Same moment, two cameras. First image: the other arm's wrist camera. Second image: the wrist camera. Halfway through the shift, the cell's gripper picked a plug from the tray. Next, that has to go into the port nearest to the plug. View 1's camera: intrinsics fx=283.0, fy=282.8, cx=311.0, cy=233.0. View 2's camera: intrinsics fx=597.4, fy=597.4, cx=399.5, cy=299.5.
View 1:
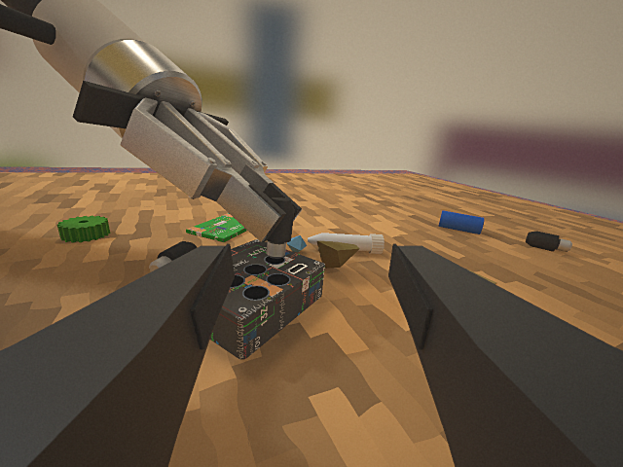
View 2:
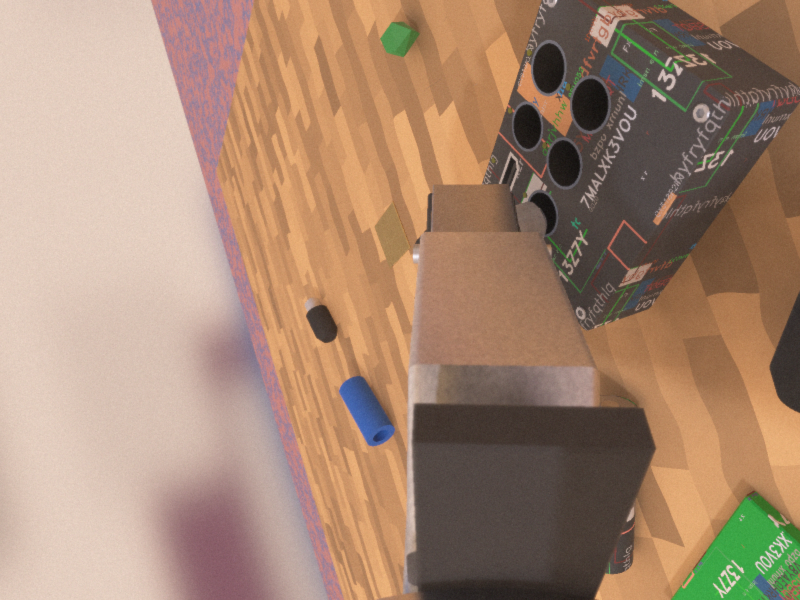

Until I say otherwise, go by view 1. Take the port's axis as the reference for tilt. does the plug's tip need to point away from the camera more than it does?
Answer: yes
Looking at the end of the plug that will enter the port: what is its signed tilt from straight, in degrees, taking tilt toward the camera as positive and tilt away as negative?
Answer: 5°
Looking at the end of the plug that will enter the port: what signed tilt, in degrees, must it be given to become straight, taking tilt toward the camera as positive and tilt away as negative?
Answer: -5°
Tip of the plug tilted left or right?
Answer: Left
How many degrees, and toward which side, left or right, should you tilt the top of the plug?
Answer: 3 degrees, left
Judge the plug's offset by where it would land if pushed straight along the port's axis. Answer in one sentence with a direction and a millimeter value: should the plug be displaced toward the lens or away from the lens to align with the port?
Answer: It should be displaced 2 mm toward the lens.
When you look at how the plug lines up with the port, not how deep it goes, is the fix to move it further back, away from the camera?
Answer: No
